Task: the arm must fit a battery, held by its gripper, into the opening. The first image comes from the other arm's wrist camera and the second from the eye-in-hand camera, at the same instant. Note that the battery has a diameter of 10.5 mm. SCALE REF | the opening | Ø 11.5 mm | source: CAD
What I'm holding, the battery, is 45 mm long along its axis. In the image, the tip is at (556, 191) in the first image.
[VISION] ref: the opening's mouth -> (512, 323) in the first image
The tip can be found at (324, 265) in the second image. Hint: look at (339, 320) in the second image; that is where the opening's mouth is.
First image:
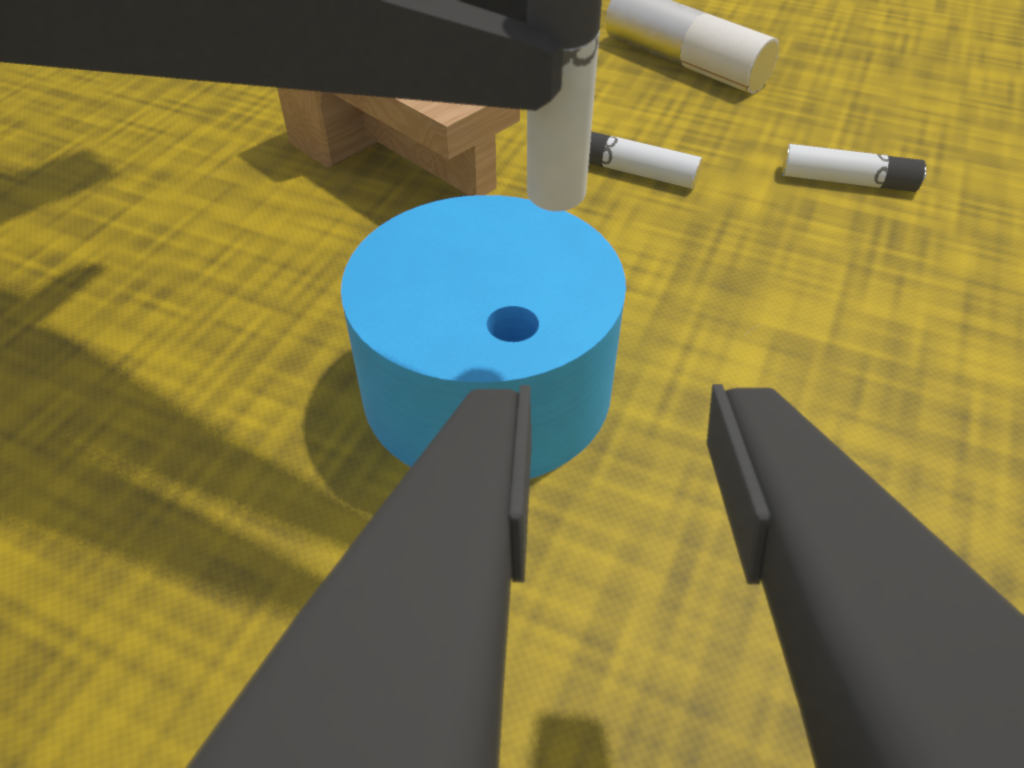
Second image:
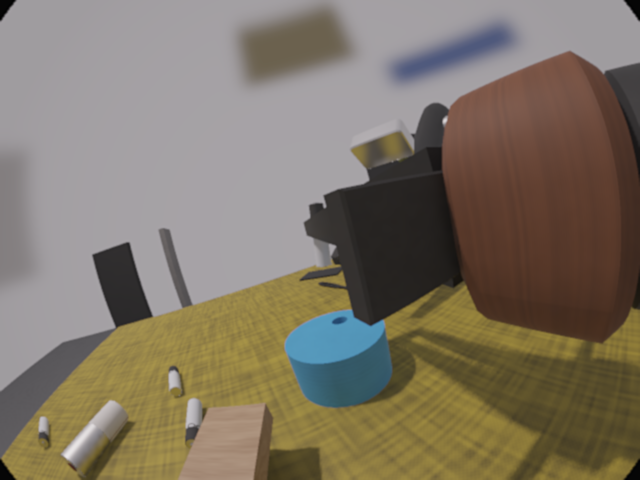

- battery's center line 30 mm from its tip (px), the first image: (562, 40)
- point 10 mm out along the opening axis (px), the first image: (512, 289)
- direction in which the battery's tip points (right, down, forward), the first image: [0.01, 0.54, 0.84]
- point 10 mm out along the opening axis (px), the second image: (336, 307)
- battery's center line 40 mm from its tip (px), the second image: (316, 209)
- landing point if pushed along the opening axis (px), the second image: (337, 314)
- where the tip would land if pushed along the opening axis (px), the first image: (548, 346)

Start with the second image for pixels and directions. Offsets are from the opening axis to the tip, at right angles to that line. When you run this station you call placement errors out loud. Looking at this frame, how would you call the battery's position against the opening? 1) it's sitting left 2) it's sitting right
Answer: 1

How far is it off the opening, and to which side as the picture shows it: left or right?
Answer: 1 mm to the left

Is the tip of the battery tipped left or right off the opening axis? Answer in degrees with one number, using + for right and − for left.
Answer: -7.0

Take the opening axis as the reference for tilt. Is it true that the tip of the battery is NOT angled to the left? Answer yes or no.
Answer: no

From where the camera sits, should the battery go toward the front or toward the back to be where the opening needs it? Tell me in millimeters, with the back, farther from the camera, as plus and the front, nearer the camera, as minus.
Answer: -10 mm

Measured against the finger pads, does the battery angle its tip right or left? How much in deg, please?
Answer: left, 8.8°

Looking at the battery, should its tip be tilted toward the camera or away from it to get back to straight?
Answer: away
